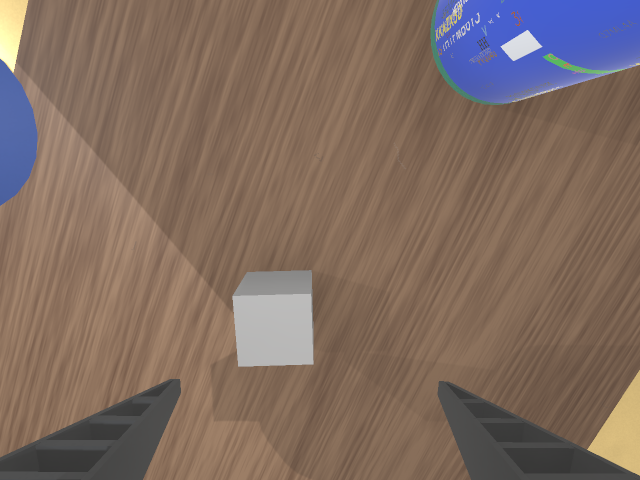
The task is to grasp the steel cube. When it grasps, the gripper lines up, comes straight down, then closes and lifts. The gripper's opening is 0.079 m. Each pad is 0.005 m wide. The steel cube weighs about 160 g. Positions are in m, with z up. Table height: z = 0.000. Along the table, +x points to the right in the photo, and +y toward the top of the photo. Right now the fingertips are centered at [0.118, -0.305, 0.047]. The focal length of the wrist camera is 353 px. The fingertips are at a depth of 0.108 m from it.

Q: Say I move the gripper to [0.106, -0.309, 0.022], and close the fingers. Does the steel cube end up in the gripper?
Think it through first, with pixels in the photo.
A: Open fingertips: [173, 354] and [382, 356]
Their height above the table: 0.022 m
Way in: clear.
The fingers overlap it by 0.005 m from their tips.
Width at the pads: 0.026 m
Once gripped, the pads press on it head-on.
Weight: about 160 g
Center of mass: [277, 314], 0.013 m horizontally from the middle of where it's gripped
The pads can hold that.
Answer: Yes

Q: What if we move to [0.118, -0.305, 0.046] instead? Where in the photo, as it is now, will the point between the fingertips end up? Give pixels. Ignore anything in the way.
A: [310, 384]

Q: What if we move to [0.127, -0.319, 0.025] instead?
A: [333, 384]

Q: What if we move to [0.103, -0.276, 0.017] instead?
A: [270, 267]
